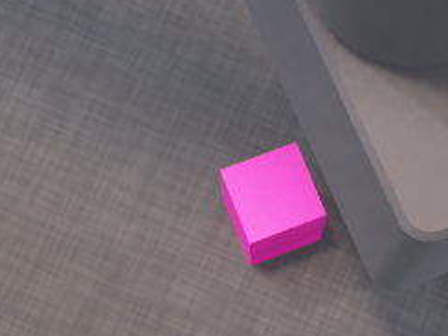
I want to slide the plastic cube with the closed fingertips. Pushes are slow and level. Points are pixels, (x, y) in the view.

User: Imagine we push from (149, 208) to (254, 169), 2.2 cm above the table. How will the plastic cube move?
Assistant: It slides, and turns clockwise by about 30° (seen from above).
